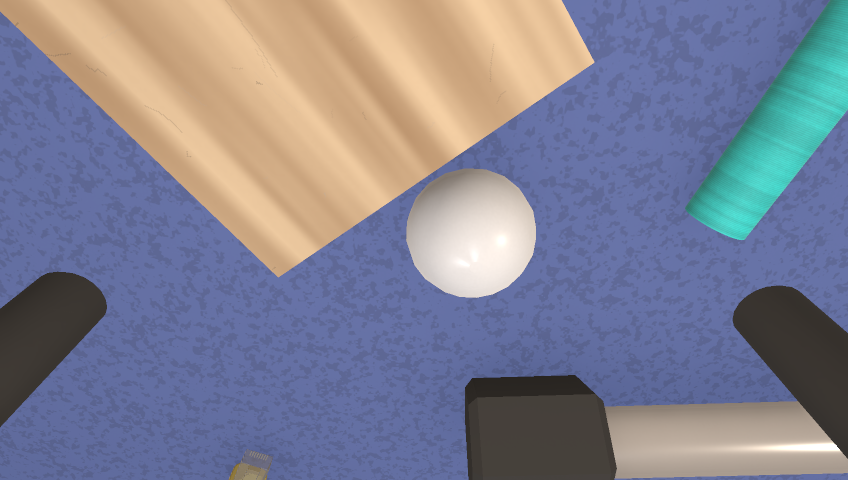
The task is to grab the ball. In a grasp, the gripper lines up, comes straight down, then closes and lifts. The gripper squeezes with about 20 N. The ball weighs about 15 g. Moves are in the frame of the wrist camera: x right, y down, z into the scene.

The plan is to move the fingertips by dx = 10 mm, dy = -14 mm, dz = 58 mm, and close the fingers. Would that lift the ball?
Yes

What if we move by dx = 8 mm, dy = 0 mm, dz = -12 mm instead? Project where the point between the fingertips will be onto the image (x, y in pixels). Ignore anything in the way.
(471, 316)

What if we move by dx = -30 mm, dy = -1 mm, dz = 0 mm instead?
(246, 300)

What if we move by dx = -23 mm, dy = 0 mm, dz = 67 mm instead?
(347, 276)
